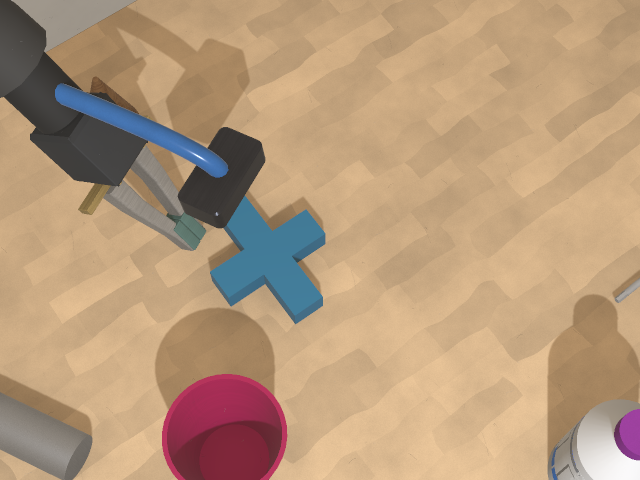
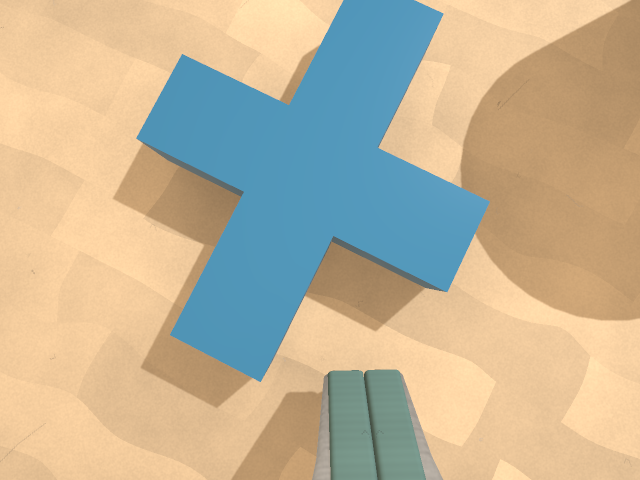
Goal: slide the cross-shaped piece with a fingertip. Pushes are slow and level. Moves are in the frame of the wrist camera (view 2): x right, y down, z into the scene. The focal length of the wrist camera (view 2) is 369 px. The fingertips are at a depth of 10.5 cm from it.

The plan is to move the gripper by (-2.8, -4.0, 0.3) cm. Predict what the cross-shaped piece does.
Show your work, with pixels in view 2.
The push goes from (362, 392) to (267, 253).
In view 2, it goes mostly up.
The center of mass is at (312, 179).
The push's line passes left of the center of mass.
Pushing up, left of the center of mass, turns it clockwise.
Answer: It slides, and turns clockwise by about 25° (seen from above).
